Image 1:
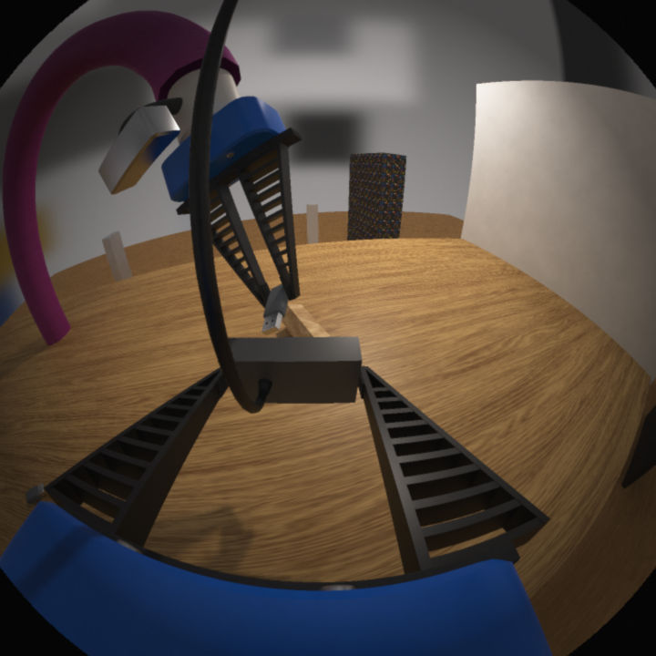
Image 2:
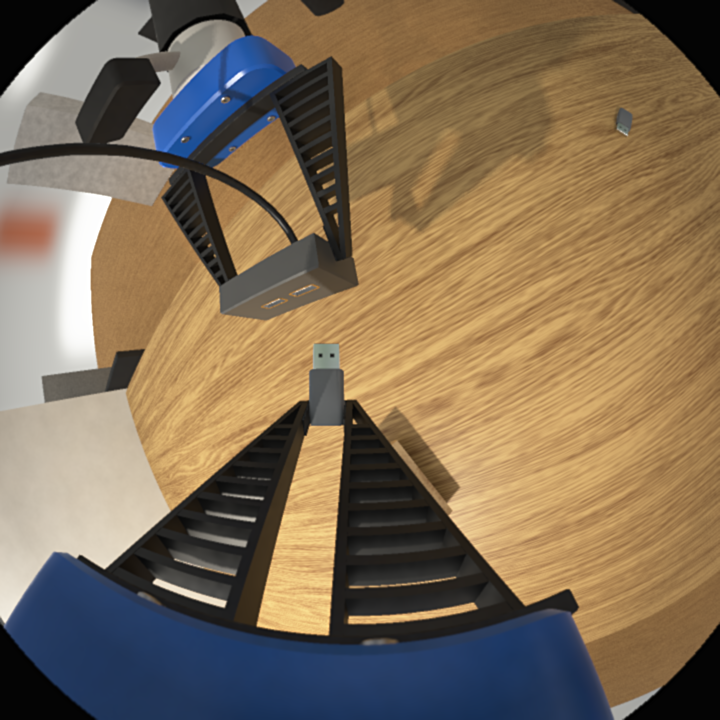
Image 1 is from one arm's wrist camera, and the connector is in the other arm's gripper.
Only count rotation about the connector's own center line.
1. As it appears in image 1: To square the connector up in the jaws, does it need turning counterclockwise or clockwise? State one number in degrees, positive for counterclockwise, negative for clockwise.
-5

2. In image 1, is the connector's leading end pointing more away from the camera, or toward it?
toward
